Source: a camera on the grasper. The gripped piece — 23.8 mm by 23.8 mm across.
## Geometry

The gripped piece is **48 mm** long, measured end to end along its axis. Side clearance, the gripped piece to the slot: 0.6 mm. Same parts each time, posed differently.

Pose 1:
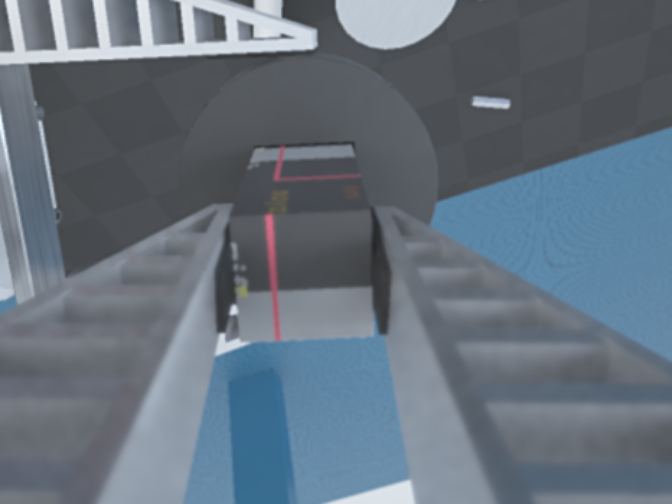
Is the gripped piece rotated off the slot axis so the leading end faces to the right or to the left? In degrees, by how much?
0°

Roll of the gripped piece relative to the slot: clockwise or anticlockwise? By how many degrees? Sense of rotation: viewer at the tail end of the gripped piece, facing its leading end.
0°

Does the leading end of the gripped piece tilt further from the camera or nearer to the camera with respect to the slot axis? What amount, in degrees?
0°

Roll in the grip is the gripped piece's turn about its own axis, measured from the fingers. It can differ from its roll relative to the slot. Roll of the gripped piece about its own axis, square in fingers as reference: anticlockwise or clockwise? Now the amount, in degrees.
4° anticlockwise

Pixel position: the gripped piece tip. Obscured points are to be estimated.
(305, 190)

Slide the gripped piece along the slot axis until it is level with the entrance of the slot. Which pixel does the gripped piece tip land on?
(305, 190)

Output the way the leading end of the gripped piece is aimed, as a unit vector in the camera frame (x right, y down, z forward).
[-0.01, -0.25, 0.97]

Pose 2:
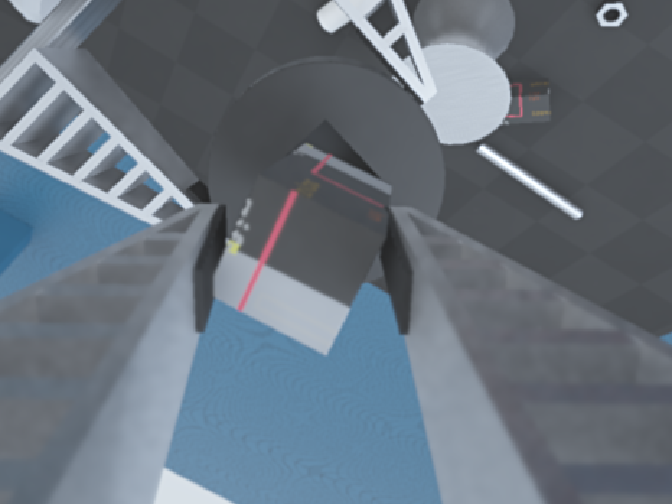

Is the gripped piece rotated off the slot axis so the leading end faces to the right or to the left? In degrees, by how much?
7° right

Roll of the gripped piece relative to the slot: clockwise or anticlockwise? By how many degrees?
23° anticlockwise

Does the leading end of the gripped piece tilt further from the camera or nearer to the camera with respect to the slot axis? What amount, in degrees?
7° further

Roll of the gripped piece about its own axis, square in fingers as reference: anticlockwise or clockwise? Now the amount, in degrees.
24° clockwise

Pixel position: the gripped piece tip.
(329, 205)

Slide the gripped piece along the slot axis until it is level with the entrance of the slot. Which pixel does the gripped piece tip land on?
(329, 187)

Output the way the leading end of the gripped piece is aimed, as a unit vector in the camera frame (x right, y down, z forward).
[0.15, -0.13, 0.98]

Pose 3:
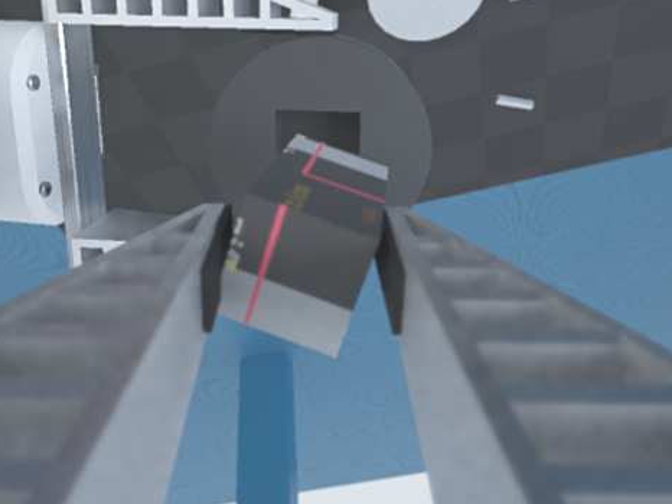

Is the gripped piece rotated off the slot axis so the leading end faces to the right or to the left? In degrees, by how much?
6° right

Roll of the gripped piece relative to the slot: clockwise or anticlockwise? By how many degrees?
16° clockwise

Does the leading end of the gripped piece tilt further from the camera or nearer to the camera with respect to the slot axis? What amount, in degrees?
1° further

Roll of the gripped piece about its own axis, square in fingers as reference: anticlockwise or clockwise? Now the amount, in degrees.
16° clockwise

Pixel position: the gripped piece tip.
(328, 192)

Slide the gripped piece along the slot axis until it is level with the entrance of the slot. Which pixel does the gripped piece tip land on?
(331, 163)

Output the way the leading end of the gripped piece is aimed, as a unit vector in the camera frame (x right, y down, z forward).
[0.15, -0.24, 0.96]

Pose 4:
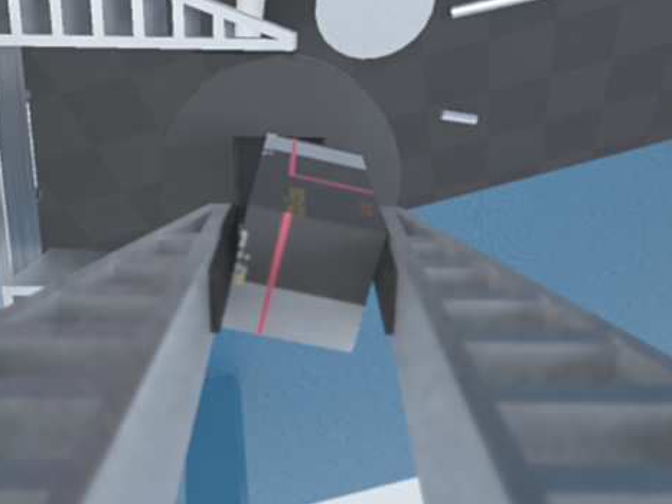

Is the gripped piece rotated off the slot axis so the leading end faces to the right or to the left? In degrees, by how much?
2° right

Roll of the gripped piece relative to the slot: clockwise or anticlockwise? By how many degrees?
12° clockwise

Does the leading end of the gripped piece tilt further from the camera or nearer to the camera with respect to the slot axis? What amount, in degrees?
3° nearer

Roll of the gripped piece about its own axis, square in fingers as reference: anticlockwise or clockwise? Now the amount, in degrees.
12° clockwise

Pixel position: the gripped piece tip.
(304, 187)

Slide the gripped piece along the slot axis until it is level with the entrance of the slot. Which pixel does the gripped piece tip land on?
(302, 173)

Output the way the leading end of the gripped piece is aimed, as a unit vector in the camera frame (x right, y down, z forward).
[-0.01, -0.28, 0.96]
